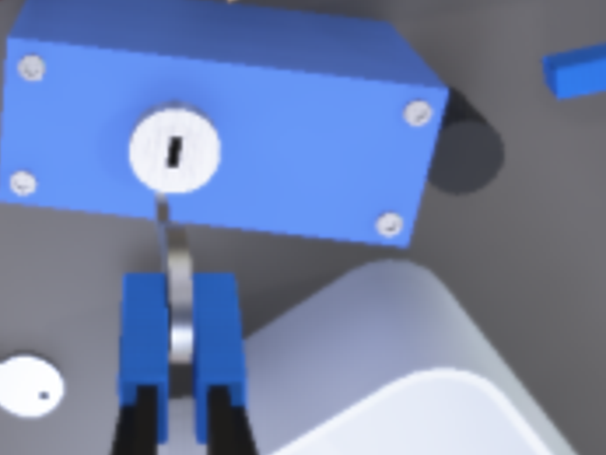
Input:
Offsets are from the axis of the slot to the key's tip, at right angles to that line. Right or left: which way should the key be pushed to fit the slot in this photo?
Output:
It should be pushed to the right.
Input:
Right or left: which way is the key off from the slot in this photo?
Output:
It's off to the left.
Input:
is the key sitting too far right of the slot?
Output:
no
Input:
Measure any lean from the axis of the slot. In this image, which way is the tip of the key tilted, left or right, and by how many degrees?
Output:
Left, 4 degrees
